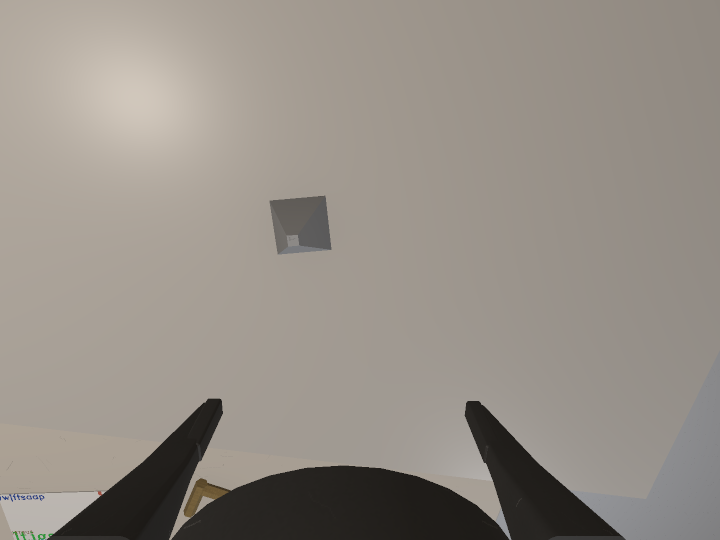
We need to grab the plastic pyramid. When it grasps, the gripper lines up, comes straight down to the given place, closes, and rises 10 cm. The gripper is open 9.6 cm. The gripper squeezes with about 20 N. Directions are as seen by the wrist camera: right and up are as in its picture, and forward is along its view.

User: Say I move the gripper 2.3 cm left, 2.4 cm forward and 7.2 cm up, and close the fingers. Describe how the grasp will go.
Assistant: The fingers miss it, and close on air.

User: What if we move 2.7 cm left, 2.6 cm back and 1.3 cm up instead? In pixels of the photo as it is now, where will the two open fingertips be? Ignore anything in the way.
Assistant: (113, 392) and (404, 395)

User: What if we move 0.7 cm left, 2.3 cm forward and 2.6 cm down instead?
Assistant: (223, 447) and (435, 449)

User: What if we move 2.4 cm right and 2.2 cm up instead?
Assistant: (283, 350) and (525, 354)

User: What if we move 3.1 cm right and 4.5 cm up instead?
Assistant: (301, 290) and (542, 294)

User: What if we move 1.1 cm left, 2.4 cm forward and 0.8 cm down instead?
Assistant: (215, 405) and (427, 407)

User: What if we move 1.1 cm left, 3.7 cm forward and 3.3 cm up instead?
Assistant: (225, 313) and (423, 316)

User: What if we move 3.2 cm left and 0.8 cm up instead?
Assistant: (140, 386) and (384, 389)

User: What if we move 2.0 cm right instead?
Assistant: (274, 406) and (516, 408)
